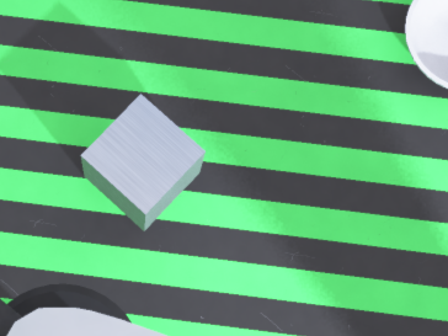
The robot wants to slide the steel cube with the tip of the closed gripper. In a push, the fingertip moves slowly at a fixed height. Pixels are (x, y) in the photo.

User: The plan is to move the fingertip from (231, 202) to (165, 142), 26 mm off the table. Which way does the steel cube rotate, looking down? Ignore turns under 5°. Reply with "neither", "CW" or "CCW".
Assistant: CCW
